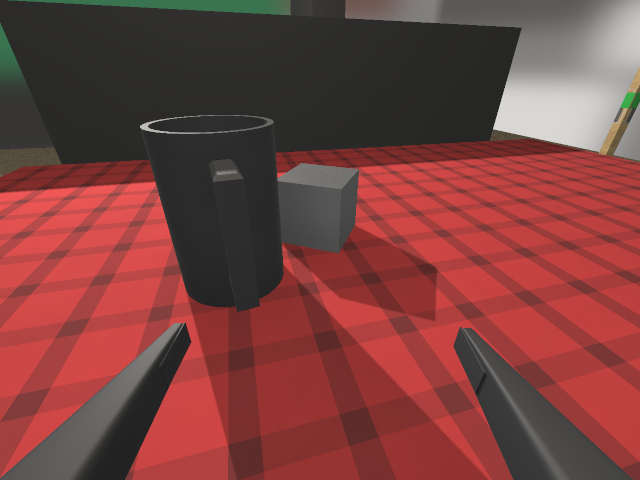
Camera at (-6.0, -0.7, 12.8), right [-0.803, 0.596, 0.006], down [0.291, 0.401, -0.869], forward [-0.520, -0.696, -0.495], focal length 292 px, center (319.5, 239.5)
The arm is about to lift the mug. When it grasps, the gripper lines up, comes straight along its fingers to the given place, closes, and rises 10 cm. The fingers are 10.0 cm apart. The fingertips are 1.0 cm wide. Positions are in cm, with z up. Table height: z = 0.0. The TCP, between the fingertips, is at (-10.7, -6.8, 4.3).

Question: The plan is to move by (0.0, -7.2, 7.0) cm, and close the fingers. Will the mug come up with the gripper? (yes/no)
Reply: no

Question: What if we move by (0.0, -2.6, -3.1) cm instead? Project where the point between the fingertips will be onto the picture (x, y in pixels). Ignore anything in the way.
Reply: (289, 346)

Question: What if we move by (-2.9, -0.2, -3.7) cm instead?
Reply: (366, 357)

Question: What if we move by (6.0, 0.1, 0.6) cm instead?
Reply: (134, 427)

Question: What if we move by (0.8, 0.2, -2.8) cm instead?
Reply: (308, 396)

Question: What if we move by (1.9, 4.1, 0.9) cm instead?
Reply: (365, 456)

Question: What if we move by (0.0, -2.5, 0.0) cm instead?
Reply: (287, 298)

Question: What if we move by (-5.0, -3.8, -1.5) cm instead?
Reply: (350, 272)
